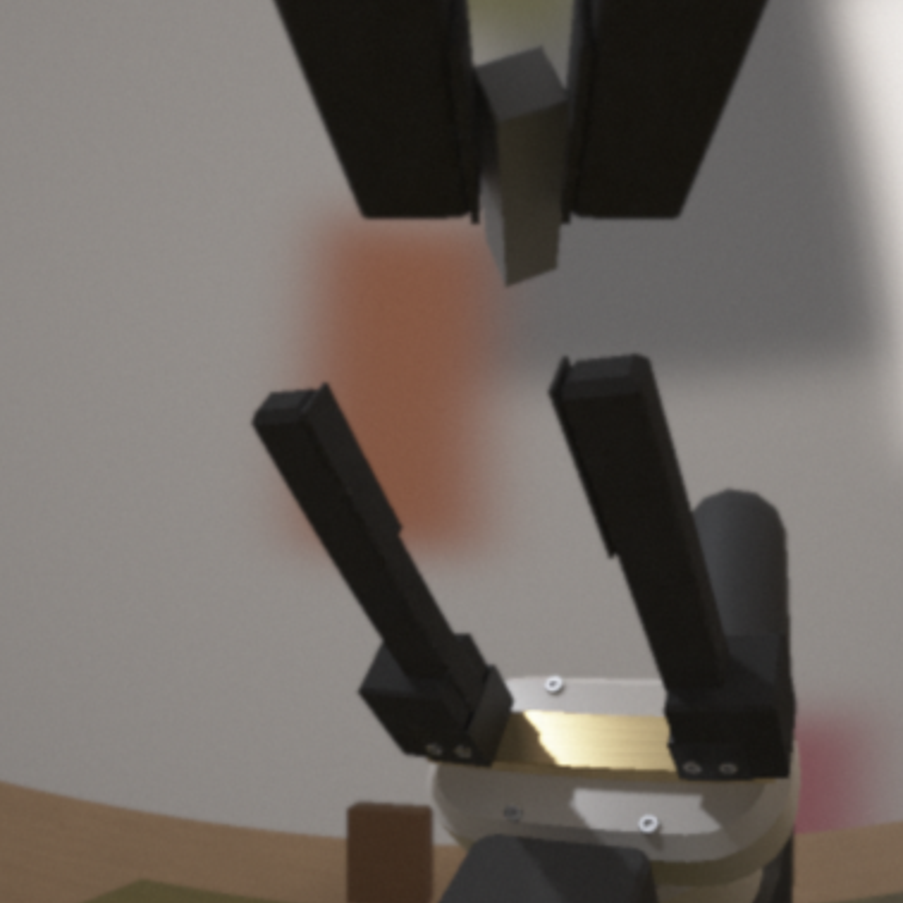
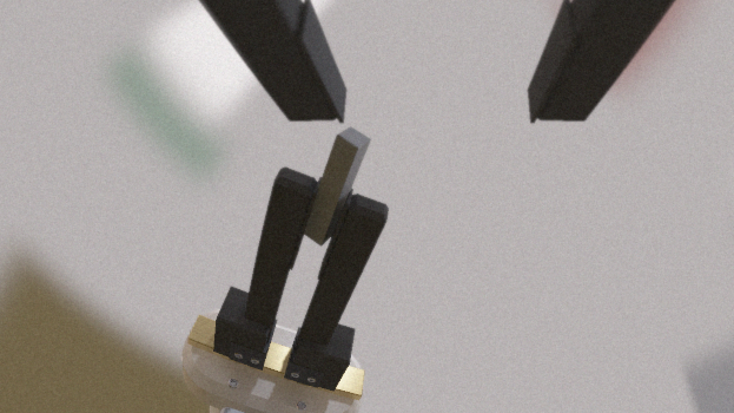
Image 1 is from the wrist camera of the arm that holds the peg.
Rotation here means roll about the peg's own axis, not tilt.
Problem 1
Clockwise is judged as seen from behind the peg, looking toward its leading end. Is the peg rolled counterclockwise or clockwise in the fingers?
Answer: counterclockwise
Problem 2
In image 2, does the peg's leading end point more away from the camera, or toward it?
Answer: toward
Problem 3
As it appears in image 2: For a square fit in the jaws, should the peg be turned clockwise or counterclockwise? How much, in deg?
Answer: 22 degrees counterclockwise
